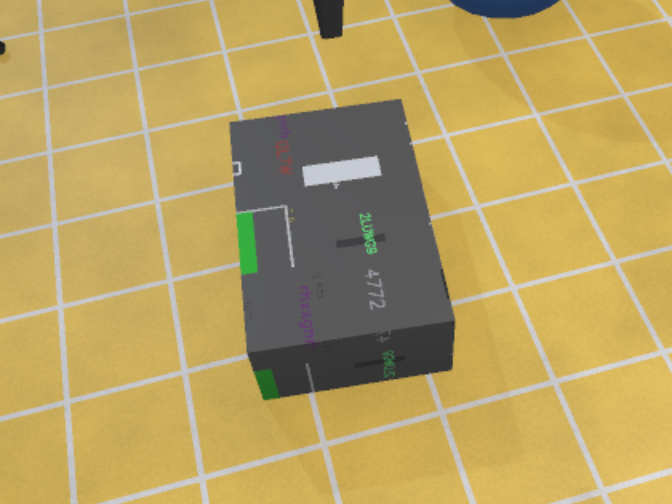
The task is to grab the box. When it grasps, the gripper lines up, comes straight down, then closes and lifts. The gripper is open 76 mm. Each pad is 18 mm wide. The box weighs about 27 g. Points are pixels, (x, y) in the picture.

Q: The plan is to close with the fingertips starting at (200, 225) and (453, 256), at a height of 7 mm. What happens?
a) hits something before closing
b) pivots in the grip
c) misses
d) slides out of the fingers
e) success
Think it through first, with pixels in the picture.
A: Way in: clear.
The fingers overlap it by 19 mm from their tips.
Width at the pads: 59 mm
Once gripped, the pads press on it about 15° from head-on.
Weight: about 27 g
Center of mass: (336, 241), 4 mm horizontally from the middle of where it's gripped
The pads can hold that.
Answer: e
